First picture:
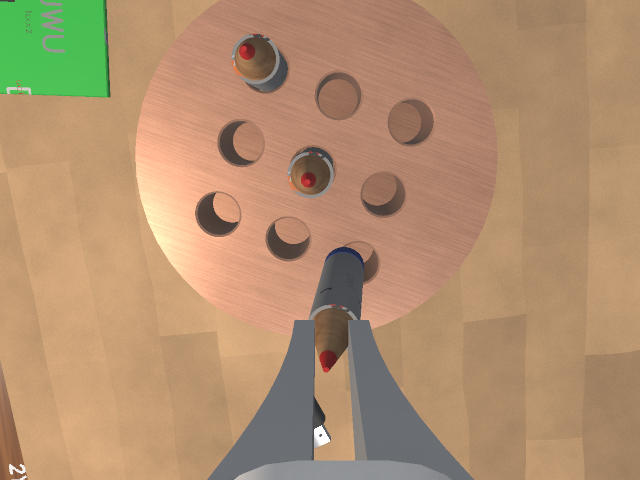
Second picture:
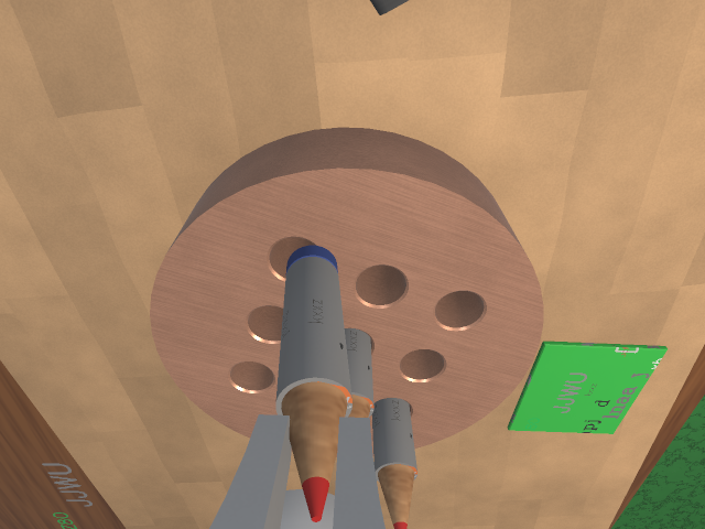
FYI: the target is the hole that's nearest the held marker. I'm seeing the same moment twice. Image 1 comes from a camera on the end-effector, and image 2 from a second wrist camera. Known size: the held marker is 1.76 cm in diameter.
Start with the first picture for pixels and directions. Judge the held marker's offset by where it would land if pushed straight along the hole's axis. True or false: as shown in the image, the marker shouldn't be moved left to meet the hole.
True
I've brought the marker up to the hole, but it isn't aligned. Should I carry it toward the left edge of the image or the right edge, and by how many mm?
The right edge, 6.1 mm
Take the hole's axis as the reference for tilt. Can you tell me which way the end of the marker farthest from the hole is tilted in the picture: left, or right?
Left
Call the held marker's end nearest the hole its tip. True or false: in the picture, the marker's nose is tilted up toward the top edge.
True
